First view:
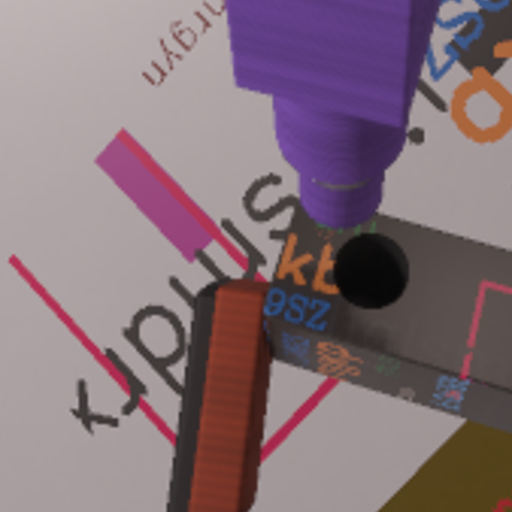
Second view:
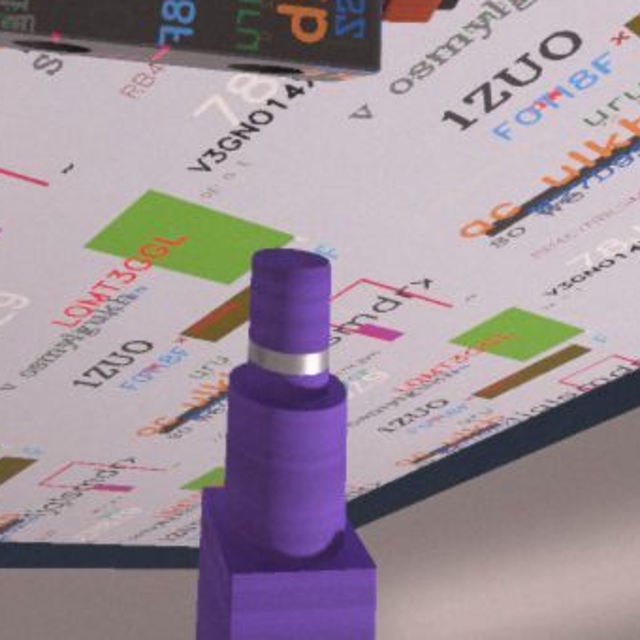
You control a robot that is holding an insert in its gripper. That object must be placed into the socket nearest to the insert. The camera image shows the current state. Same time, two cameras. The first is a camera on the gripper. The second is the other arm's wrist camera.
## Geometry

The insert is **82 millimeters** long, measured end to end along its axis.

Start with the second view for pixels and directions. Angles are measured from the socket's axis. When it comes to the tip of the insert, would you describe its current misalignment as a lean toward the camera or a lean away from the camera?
Toward

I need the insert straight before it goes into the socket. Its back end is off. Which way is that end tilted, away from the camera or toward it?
Away from the camera.

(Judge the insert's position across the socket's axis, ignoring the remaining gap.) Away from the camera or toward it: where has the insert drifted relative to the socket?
Away from it

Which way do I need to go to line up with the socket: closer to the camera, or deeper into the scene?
Closer to the camera.
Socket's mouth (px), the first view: [371, 270]
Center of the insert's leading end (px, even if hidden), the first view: [341, 191]
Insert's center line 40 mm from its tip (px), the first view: [341, 21]
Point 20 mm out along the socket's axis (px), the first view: [377, 225]
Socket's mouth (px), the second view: [265, 69]
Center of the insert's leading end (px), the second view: [291, 257]
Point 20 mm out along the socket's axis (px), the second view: [258, 202]
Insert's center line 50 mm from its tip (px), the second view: [279, 629]
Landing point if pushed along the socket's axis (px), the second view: [299, 73]
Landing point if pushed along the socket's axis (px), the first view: [337, 257]

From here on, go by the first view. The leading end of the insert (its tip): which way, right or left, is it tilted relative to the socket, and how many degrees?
Right, 1.7°

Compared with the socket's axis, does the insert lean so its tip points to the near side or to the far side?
Near side

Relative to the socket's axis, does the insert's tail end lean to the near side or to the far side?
Far side
